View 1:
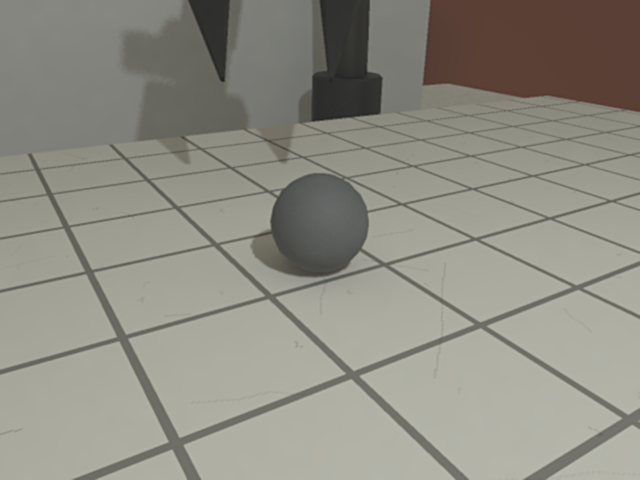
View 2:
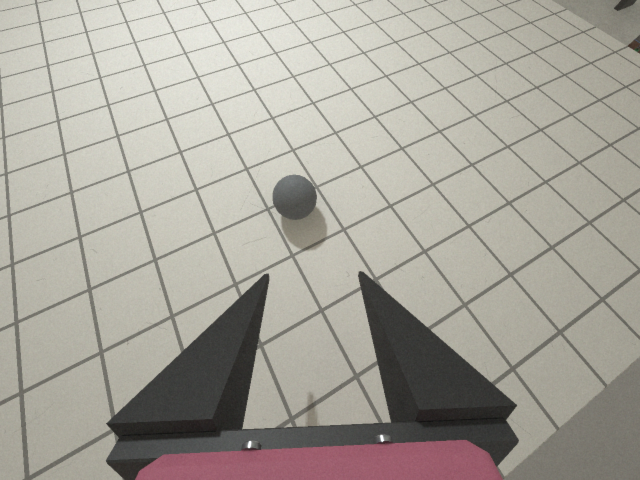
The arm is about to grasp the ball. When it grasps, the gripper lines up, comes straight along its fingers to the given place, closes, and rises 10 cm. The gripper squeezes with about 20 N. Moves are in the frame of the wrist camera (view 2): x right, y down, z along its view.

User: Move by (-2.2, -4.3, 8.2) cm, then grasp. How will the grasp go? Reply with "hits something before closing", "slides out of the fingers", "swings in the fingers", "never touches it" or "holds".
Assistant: slides out of the fingers
